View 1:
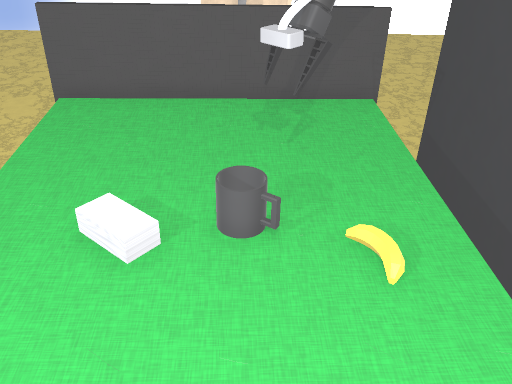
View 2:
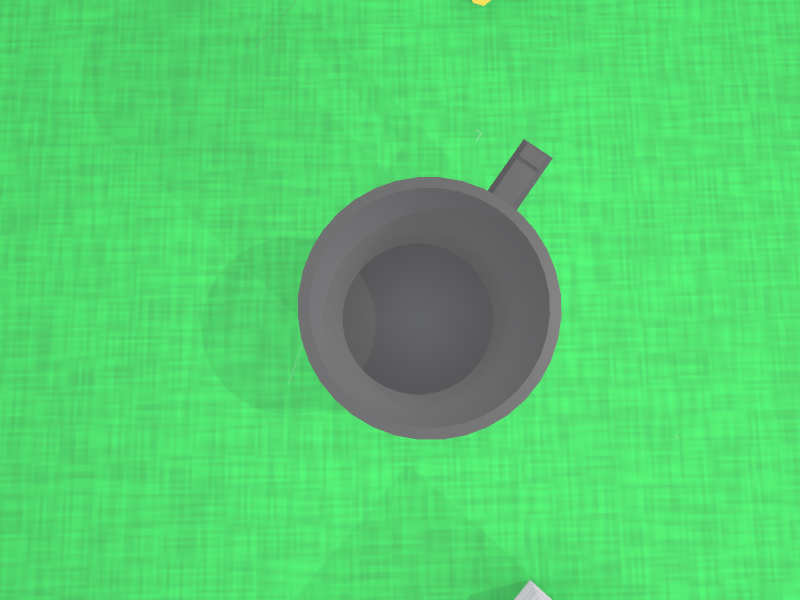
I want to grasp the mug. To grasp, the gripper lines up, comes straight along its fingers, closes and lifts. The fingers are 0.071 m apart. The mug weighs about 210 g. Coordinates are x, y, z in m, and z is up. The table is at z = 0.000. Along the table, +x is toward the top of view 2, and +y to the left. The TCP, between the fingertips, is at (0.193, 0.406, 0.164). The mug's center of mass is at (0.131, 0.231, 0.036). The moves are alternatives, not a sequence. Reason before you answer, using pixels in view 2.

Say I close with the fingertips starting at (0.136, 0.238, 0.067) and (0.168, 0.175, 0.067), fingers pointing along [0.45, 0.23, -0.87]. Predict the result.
Open fingertips: (414, 282) and (593, 191)
Their height above the table: 0.067 m
Way in: clear.
The fingers overlap it by 0.023 m from their tips.
Width at the pads: 0.005 m
Once gripped, the pads press on it about 5° from head-on.
Weight: about 210 g
Center of mass: (429, 302)
The pads can hold that.
Answer: It's held firmly, and lifts cleanly.

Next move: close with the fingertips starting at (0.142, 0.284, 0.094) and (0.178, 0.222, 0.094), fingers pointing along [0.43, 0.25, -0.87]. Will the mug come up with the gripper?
Open fingertips: (258, 248) and (471, 129)
Their height above the table: 0.094 m
Way in: clear.
Between the pads: nothing. They close 0.008 m short of it.
Answer: No

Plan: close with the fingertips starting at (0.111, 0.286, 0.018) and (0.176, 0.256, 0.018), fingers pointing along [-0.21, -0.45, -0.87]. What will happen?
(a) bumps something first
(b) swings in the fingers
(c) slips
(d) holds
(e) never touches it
Open fingertips: (304, 350) and (372, 210)
Their height above the table: 0.018 m
Way in: clear.
The fingers overlap it by 0.005 m from their tips.
They meet a corner or a slope.
That's too steep for friction to hold.
Answer: c

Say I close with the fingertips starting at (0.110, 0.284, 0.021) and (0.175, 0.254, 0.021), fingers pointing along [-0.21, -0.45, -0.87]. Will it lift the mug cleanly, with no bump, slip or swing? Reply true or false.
Open fingertips: (307, 353) and (375, 210)
Their height above the table: 0.021 m
Way in: clear.
The fingers overlap it by 0.009 m from their tips.
They only catch its edge, so the first finger pushes it aside.
Answer: false

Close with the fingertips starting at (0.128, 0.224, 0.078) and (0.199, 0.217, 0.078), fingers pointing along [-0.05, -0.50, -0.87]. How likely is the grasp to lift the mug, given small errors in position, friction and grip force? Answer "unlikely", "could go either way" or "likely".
Open fingertips: (461, 301) and (478, 91)
Their height above the table: 0.078 m
Way in: clear.
The fingers overlap it by 0.010 m from their tips.
Width at the pads: 0.005 m
Once gripped, the pads press on it about 5° from head-on.
Weight: about 210 g
Center of mass: (429, 302)
The pads can hold that.
Answer: likely
